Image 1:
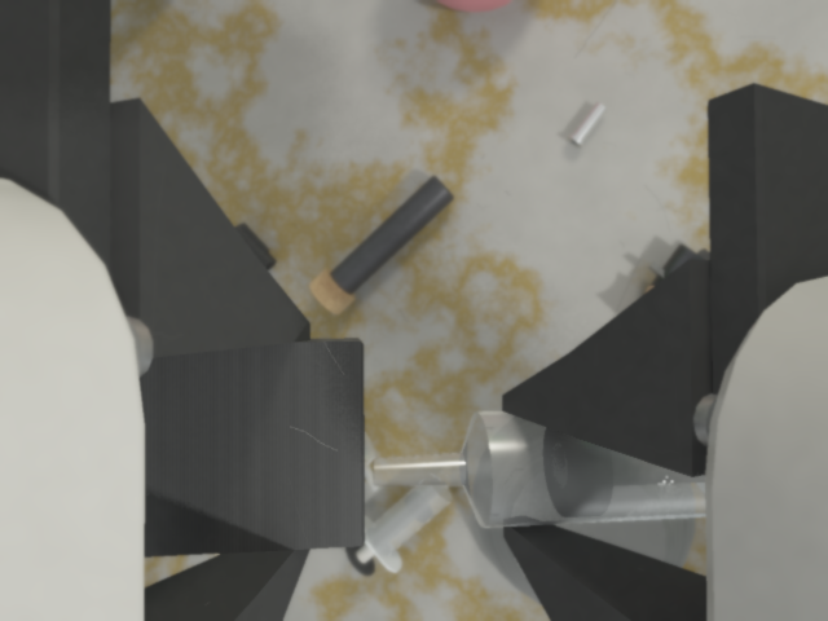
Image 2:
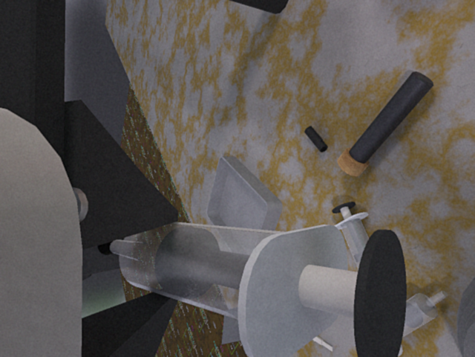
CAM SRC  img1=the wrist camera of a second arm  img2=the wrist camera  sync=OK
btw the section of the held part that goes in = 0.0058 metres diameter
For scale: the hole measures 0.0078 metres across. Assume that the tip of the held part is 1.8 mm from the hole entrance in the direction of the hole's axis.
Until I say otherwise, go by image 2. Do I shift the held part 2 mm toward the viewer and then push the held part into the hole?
Yes. It's already straight, so go ahead.
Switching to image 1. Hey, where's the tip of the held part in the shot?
[373, 472]
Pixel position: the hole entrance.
[363, 468]
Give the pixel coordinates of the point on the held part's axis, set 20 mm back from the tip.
[484, 468]
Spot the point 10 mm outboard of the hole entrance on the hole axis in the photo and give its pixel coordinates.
[420, 466]
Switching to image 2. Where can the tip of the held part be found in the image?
[116, 246]
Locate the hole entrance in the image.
[108, 243]
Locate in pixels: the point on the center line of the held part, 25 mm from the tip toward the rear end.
[161, 255]
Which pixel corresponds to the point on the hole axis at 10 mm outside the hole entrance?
[124, 246]
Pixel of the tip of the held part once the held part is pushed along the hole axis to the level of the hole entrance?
[113, 246]
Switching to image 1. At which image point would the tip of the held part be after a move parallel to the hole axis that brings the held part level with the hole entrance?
[363, 472]
